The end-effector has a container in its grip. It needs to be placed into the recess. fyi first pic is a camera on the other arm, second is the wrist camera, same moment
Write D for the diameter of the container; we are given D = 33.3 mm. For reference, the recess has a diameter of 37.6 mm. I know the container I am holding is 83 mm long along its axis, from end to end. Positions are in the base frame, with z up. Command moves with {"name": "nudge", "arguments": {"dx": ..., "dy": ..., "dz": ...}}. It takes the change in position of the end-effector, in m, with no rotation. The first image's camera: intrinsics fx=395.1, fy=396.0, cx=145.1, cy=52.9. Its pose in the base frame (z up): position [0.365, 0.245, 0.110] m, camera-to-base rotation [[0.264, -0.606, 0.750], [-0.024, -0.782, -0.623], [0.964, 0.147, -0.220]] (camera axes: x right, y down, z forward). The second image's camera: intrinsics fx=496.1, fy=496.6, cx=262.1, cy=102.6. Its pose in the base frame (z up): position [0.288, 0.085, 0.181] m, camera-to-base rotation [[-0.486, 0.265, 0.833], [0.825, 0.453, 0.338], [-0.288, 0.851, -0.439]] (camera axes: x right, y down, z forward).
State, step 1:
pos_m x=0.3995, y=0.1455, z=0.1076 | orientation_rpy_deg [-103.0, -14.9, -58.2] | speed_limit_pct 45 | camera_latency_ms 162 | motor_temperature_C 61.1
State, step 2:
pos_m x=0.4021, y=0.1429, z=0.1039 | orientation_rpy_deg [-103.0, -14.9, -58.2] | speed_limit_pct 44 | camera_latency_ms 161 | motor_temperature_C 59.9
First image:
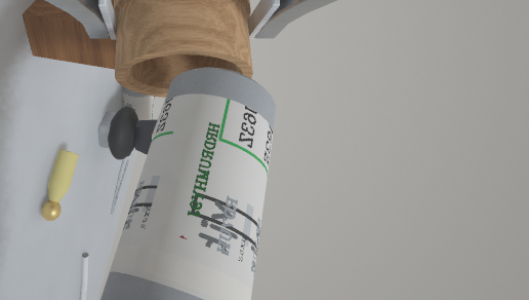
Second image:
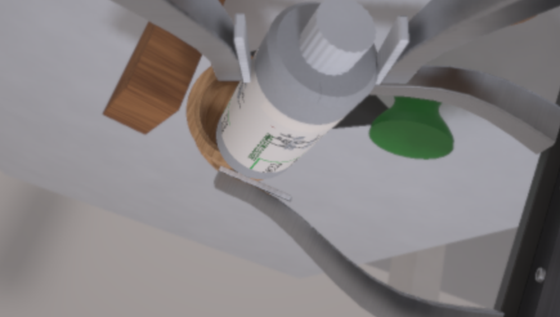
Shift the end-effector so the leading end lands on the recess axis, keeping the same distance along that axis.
{"name": "nudge", "arguments": {"dx": 0.0027, "dy": -0.0105, "dz": -0.0125}}

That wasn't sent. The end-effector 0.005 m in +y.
{"name": "nudge", "arguments": {"dx": 0.0000, "dy": 0.0050, "dz": 0.0000}}
